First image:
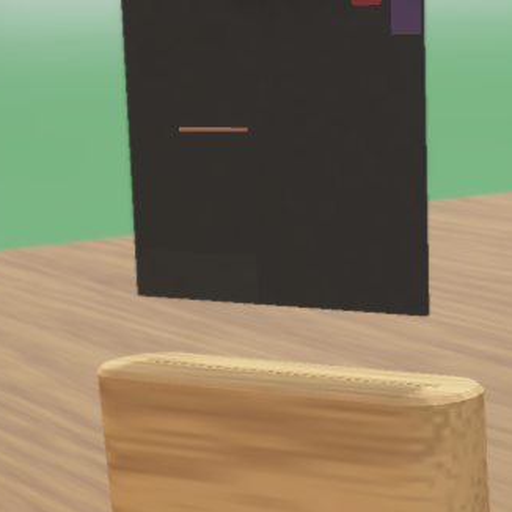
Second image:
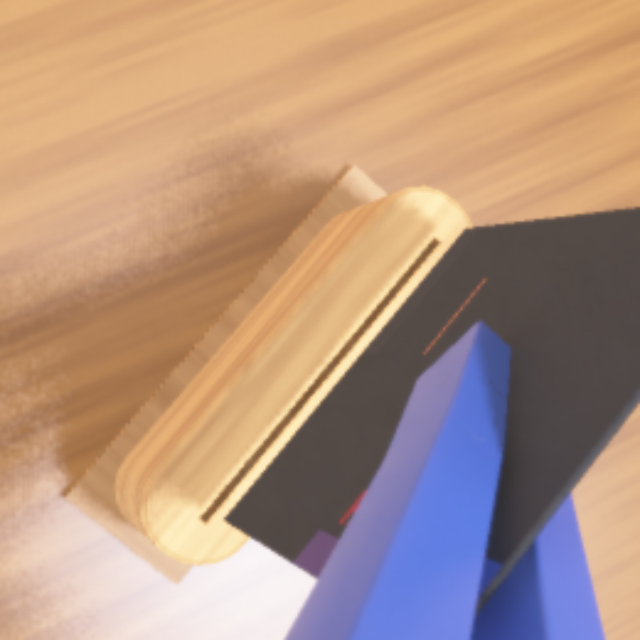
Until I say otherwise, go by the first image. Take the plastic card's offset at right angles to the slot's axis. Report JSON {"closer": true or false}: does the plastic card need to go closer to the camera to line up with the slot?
{"closer": true}
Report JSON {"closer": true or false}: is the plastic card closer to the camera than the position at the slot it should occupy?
{"closer": false}
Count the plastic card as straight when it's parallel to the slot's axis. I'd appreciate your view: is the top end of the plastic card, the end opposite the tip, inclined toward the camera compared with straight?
No
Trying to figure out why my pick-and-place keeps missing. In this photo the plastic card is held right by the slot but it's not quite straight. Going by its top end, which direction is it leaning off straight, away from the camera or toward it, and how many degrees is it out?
Away from the camera, 3°
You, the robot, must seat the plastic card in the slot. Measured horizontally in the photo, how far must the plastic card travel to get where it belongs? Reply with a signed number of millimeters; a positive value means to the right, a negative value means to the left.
+0.7 mm
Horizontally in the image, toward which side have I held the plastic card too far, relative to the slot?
The left.
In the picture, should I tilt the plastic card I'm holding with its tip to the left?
No
